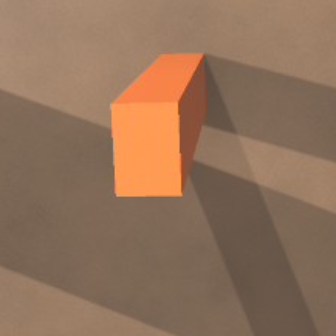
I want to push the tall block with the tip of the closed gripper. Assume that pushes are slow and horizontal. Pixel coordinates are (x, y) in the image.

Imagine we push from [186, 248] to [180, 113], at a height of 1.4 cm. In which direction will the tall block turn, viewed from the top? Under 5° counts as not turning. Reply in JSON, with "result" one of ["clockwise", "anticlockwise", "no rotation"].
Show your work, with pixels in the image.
In the image, it goes mostly up.
The center of mass is at [169, 109]. Projected to the push's height, it's at [180, 90].
The push's line passes through the center of mass.
Pushing up, through the center of mass, slides it with almost no turn.
Answer: {"result": "no rotation"}
